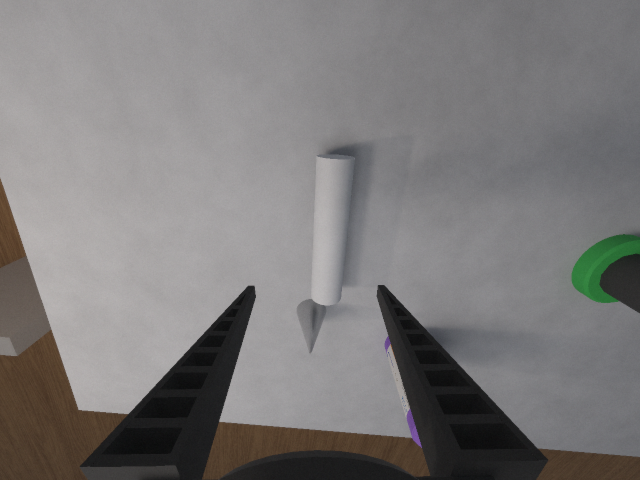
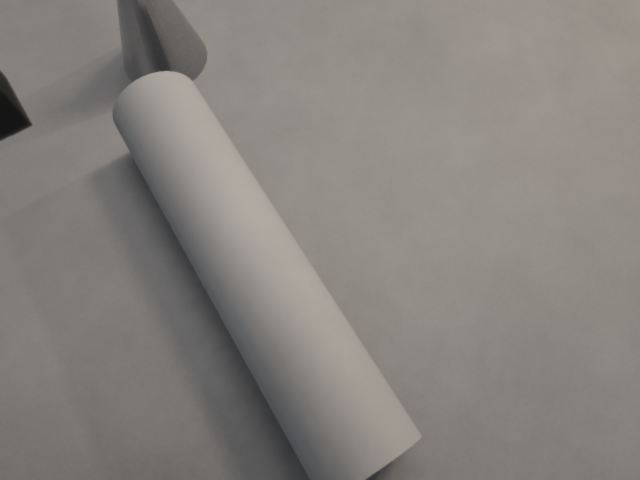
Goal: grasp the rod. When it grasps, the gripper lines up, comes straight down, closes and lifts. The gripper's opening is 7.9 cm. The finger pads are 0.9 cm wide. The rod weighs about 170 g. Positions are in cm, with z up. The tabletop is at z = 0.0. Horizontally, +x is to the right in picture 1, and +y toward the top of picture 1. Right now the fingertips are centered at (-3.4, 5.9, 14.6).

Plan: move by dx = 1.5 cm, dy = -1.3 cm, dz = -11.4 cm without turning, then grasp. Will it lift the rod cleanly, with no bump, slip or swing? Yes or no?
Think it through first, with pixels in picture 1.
Open fingertips: (292, 237) and (366, 237)
Their height above the table: 3.2 cm
Way in: clear.
The fingers overlap it by 0.6 cm from their tips.
They meet a corner or a slope.
That's too steep for friction to hold.
Answer: No

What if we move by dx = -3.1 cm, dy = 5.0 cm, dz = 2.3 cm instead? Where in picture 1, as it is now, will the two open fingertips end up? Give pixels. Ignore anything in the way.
(171, 234) and (334, 233)

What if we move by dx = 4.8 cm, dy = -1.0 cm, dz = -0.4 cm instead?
(329, 298) and (444, 298)

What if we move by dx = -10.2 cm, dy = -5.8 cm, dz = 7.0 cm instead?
(28, 475) and (190, 473)

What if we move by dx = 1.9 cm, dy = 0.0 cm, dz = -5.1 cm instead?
(291, 254) and (387, 254)
